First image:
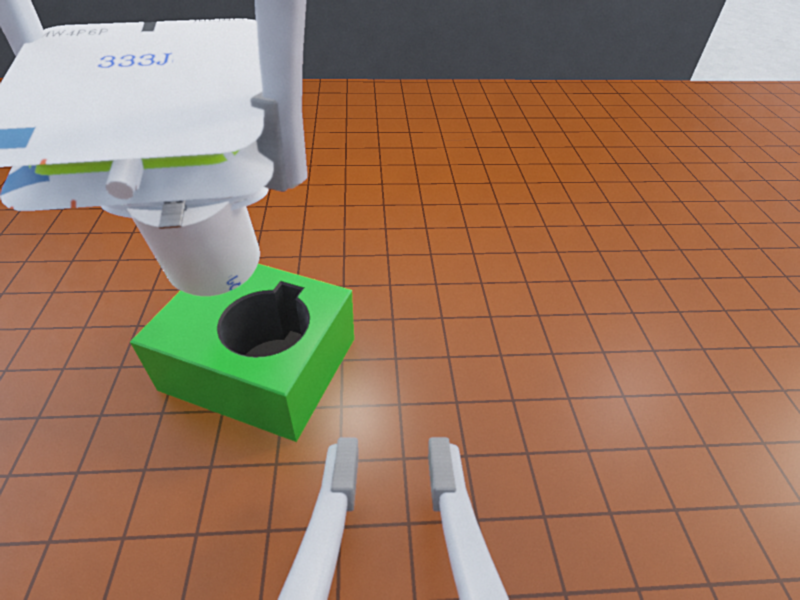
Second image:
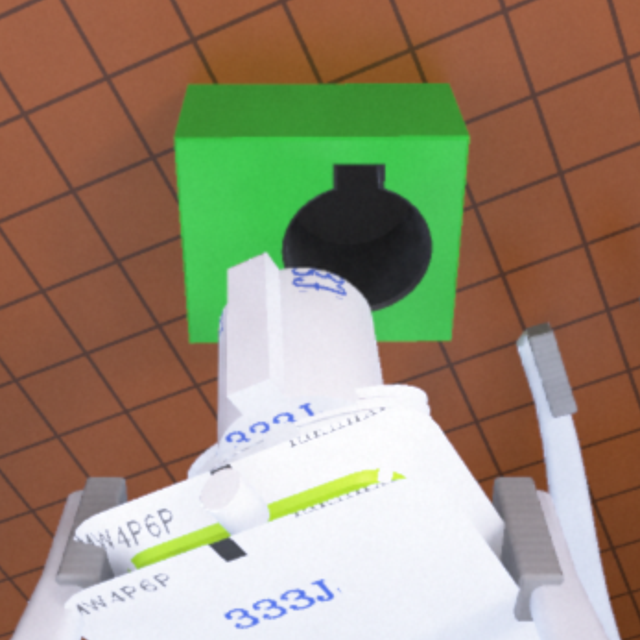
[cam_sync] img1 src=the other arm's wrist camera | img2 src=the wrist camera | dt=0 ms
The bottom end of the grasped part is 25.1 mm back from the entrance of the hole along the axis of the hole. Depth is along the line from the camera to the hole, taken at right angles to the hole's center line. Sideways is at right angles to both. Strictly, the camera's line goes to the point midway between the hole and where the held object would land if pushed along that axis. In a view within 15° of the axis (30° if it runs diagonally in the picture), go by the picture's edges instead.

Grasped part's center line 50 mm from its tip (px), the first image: (157, 132)
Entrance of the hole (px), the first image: (264, 321)
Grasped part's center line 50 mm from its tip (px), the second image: (312, 548)
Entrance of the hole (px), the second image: (357, 251)
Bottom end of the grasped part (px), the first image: (214, 261)

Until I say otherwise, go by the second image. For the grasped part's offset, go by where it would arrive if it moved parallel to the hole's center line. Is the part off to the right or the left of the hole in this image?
The left

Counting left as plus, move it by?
-14 mm

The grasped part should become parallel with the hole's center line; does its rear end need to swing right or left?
Left
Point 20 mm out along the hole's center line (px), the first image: (254, 281)
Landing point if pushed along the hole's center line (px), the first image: (230, 313)

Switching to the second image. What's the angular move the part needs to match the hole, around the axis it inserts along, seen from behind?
27.6 degrees clockwise
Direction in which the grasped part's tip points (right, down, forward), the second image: [-0.06, -0.62, 0.78]
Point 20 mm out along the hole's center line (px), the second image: (362, 303)
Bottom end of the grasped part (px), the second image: (295, 322)
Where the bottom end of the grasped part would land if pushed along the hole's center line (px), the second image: (295, 255)

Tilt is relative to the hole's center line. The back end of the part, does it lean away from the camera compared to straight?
Yes

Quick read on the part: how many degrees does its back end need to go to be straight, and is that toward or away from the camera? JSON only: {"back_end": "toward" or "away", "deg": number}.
{"back_end": "toward", "deg": 9.2}
